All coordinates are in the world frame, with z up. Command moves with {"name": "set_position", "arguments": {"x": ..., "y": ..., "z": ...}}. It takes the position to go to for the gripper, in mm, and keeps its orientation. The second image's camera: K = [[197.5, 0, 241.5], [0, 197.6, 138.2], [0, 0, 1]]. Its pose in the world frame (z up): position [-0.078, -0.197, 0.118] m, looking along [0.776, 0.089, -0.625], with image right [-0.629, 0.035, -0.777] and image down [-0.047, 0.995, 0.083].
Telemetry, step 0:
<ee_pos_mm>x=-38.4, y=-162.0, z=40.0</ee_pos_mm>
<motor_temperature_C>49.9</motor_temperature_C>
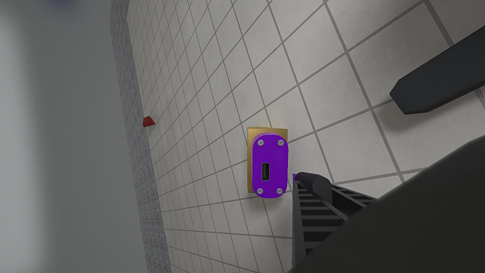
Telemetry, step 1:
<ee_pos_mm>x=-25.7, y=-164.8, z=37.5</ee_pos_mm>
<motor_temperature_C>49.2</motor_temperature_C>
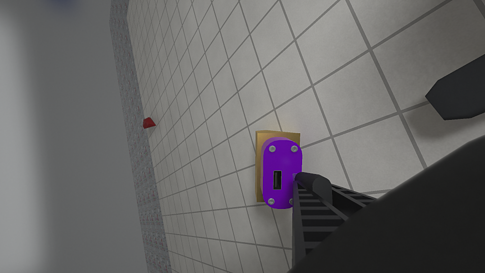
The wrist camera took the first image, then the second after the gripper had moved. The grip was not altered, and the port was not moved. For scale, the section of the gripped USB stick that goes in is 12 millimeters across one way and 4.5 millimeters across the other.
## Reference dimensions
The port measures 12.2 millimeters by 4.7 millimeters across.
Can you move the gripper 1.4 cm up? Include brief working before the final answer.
Now at x=-25.7, y=-164.8, z=37.5
Move by x=0.0, y=0.0, z=14.0
x: -25.7 + 0.0 = -25.7
y: -164.8 + 0.0 = -164.8
z: 37.5 + 14.0 = 51.5
Final answer: {"name": "set_position", "arguments": {"x": -25.7, "y": -164.8, "z": 51.5}}
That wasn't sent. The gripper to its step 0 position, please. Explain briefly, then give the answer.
Now at x=-25.7, y=-164.8, z=37.5
Move by x=-12.7, y=2.8, z=2.5
x: -25.7 - 12.7 = -38.4
y: -164.8 + 2.8 = -162.0
z: 37.5 + 2.5 = 40.0
Final answer: {"name": "set_position", "arguments": {"x": -38.4, "y": -162.0, "z": 40.0}}
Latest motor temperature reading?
49.2 C
